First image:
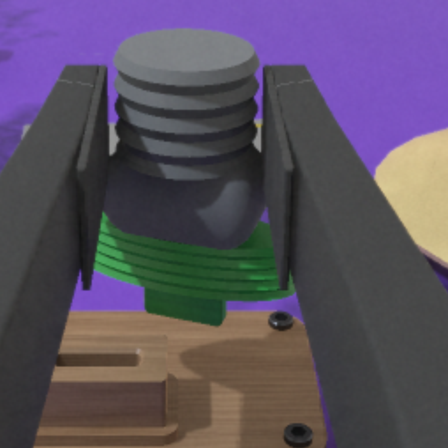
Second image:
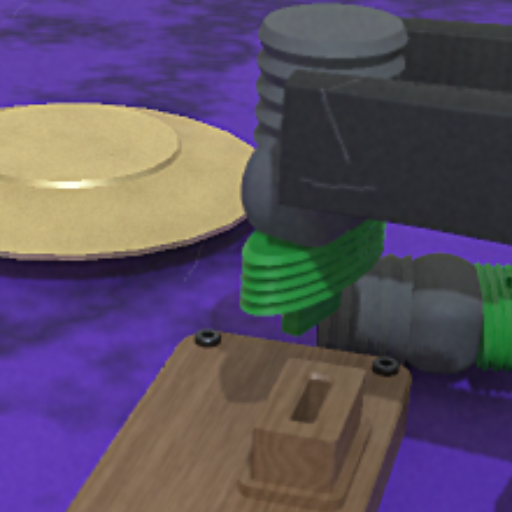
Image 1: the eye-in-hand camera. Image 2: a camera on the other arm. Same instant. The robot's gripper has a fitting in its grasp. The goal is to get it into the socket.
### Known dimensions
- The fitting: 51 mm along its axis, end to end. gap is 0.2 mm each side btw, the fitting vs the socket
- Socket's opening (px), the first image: [97, 357]
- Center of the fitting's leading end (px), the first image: [185, 314]
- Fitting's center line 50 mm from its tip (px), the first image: [186, 56]
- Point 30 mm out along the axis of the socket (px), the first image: [91, 210]
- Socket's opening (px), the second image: [311, 397]
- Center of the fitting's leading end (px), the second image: [311, 319]
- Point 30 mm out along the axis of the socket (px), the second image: [324, 231]
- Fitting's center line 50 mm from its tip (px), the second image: [333, 31]
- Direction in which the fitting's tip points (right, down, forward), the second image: [-0.02, 0.83, 0.55]
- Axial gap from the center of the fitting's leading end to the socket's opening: 6.3 mm
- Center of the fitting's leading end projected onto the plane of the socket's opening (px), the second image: [308, 351]
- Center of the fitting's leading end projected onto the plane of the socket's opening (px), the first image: [185, 343]

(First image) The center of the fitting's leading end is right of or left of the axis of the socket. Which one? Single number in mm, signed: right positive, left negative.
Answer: 16.2

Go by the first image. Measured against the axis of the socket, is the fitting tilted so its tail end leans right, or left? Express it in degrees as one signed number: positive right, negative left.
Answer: 0

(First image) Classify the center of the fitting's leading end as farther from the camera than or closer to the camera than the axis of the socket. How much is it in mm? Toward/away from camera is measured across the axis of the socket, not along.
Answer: Farther, 3.3 mm

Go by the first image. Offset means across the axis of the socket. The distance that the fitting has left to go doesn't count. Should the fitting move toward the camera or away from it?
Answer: toward

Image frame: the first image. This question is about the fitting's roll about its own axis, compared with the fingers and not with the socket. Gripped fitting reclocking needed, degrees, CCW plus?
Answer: +18°

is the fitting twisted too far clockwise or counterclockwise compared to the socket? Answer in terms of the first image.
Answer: clockwise

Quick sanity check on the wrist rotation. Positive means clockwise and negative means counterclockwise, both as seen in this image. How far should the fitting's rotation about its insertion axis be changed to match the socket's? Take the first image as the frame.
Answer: -18°
